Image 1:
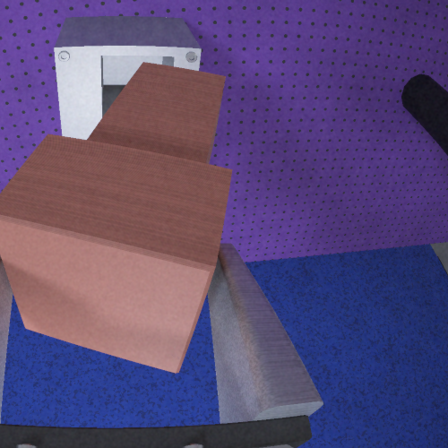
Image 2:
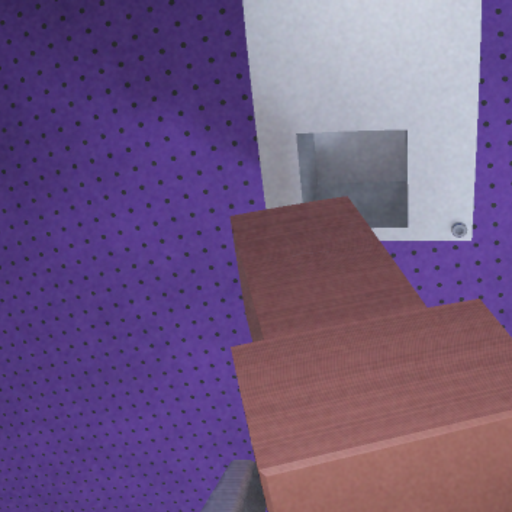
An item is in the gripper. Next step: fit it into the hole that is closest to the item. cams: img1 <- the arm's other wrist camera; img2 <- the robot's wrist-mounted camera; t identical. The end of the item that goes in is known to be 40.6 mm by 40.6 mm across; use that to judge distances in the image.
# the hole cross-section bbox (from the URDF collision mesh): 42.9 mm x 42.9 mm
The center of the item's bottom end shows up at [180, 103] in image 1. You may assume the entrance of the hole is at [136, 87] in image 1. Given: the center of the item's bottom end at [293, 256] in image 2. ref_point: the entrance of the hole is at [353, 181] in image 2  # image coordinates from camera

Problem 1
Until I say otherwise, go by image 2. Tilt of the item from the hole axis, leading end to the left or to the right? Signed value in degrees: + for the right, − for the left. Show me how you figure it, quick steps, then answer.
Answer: Leading end at [293, 256]
50 mm back along its center line: [326, 330]
If it were straight, that would be at [272, 337]
The difference has a component of 51.4 px to the right
At about 3.42 px/mm, that's 51.4 / 3.42 = 15.0 mm
Its rear end leans asin(15.0 / 50) = 17° that way, so its leading end points to the left
So: -17
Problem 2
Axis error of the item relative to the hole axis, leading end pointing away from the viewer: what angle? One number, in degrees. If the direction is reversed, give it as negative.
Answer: 5
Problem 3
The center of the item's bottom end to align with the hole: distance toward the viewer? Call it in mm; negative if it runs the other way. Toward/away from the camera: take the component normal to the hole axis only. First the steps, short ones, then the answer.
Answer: Image 2: leading end at [293, 256], hole at [353, 181]
Image 1: leading end at [180, 103], hole at [136, 87]
Let g be the gap along the axis, d the offset away from image 2's camera, and s the offset to the right in image 2
s ≈ -16.3 mm
In image 2 it looks 29.0 mm out along the axis: 0.37 g + 0.92 d + 0.08 s = 29.0
In image 1 it looks 10.4 mm out along the axis: 0.42 g - 0.83 d - 0.36 s = 10.4
Solving: g = 42.3 mm, d = 15.9 mm
So: 15.9
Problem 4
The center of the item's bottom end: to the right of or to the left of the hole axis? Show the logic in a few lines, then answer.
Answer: Leading end at [293, 256], hole at [353, 181]
Gap along the axis ≈ 42.0 mm
Pushed straight in, it lands at [307, 207]
Its miss has a component of 40.2 px to the left
Scale that way ≈ 2.47 px/mm
Offset = 40.2 / 2.47 = 16.3 mm
So: Left
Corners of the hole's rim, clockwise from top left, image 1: [100, 55], [174, 56], [169, 118], [102, 117]
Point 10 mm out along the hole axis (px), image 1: [137, 94]
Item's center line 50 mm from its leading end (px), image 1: [159, 154]
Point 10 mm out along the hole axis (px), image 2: [352, 190]
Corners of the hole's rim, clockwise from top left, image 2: [296, 133], [407, 129], [408, 227], [305, 230]
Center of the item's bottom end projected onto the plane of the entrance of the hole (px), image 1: [170, 72]
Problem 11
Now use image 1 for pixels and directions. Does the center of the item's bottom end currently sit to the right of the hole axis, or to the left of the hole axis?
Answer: Right
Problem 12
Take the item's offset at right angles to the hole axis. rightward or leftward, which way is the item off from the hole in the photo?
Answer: rightward
